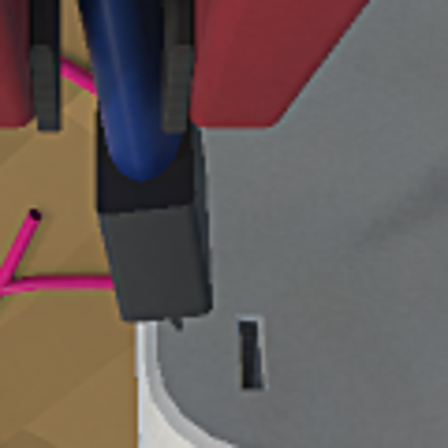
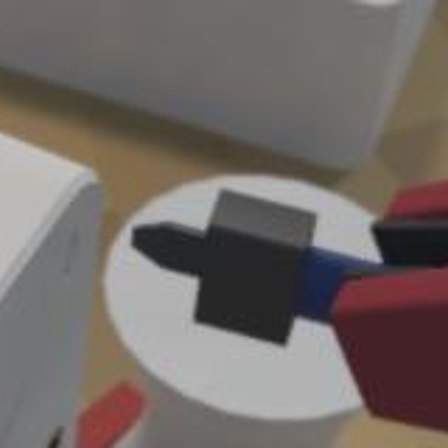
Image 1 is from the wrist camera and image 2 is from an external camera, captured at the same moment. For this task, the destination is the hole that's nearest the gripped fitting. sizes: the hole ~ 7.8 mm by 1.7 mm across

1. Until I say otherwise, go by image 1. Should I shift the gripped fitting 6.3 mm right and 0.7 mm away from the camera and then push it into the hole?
Not yet. Swing the gripped fitting's rear end 9 deg right, pivoting on its tip. Then make that move, and push it straight in.
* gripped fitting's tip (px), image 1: [178, 315]
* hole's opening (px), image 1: [251, 352]
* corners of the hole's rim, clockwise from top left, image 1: [239, 319], [258, 319], [263, 387], [243, 387]
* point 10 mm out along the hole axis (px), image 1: [259, 270]
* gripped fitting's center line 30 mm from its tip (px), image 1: [124, 23]
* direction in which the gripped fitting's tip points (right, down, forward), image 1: [0.16, 0.58, 0.80]
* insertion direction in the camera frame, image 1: [0.00, 0.60, 0.80]
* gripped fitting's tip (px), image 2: [131, 236]
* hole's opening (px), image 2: [71, 256]
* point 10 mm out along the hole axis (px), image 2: [148, 288]
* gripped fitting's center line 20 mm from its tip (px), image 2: [296, 280]
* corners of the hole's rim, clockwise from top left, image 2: [76, 228], [72, 273], [65, 283], [70, 238]
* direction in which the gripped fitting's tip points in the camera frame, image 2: [-0.95, -0.25, 0.20]
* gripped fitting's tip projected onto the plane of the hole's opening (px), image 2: [95, 221]
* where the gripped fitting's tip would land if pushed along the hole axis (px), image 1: [177, 353]
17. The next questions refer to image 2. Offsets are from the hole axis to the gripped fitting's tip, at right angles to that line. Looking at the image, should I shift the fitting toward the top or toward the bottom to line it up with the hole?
Shift it toward the bottom of the image.
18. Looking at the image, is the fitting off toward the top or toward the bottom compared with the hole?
It's off toward the top of the image.
